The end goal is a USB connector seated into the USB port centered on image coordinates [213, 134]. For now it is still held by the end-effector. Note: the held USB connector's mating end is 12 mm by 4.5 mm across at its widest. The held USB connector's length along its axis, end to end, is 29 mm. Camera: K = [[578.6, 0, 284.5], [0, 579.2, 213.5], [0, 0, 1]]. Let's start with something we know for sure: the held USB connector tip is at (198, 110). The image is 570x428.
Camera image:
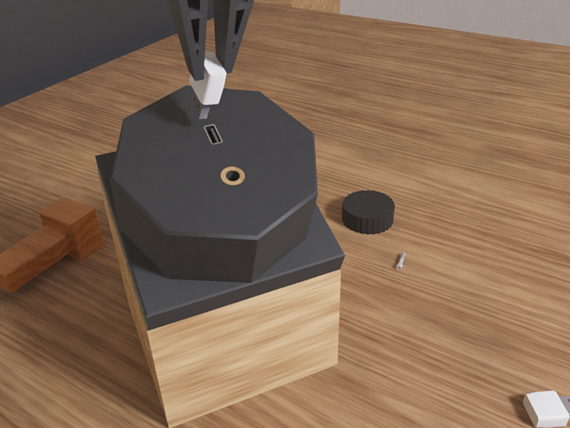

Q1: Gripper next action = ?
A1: Tilt the USB connector's back end 12° to the left and 4° nearer to the camera, pivoting on its tip. Roll it 3° clockwise, as seen from its back end. Move the USB connector 8 mm to the right and 7 mm nearer to the camera. Then slide it straight in.
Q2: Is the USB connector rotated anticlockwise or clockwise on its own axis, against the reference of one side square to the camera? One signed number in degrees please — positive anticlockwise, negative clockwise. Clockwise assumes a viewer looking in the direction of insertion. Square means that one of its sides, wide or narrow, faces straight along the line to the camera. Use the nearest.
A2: +31
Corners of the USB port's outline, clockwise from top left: (204, 127), (213, 125), (221, 141), (212, 143)
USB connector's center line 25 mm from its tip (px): (209, 70)
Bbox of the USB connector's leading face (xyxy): [189, 102, 206, 119]
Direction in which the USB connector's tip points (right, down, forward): [-0.32, 0.64, 0.70]
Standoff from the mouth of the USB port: 9 mm
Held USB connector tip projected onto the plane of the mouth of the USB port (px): (198, 124)
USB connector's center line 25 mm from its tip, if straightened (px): (198, 71)
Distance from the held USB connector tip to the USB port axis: 10 mm
